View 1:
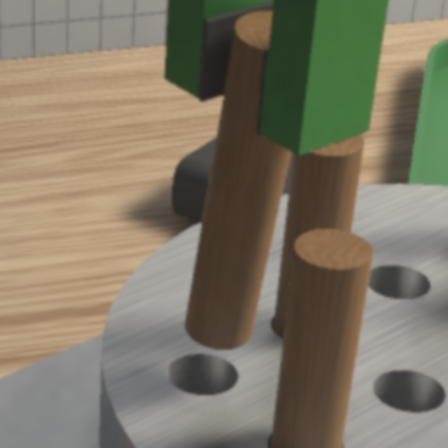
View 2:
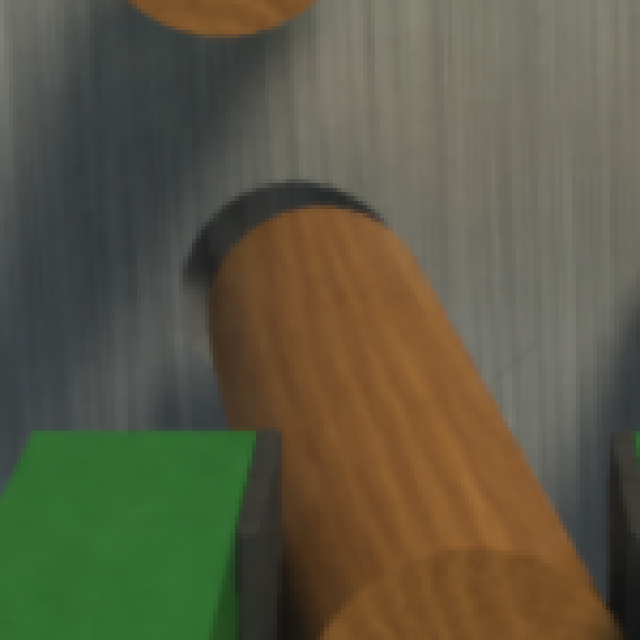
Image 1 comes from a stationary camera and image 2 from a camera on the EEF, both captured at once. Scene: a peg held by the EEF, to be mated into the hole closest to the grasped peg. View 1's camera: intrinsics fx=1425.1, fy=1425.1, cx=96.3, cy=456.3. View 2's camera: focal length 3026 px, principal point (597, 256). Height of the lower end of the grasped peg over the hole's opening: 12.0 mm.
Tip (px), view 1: (218, 327)
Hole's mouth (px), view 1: (202, 374)
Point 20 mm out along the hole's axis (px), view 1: (209, 290)
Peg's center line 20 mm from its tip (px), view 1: (233, 246)
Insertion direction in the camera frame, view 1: [-0.02, 0.78, 0.63]
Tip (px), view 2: (319, 317)
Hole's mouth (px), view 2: (297, 294)
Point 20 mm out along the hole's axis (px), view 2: (279, 372)
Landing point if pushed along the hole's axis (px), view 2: (327, 274)
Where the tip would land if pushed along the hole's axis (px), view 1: (213, 376)

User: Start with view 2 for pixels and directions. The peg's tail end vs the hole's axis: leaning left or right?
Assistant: Right

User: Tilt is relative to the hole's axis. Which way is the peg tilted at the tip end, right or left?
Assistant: Left

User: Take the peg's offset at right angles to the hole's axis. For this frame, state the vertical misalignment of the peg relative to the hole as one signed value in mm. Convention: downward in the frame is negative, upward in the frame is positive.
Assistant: +1.3 mm

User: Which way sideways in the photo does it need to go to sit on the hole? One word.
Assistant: left

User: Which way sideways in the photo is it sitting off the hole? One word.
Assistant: right

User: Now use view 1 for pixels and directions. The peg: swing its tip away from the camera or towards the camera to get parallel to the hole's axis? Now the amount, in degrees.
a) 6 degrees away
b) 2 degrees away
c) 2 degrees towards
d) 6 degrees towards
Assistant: d

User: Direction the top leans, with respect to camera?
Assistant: Toward the camera.

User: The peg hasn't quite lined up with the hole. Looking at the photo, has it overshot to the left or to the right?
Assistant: It has overshot to the right.

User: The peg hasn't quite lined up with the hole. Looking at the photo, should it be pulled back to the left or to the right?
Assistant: It should be pulled back to the left.
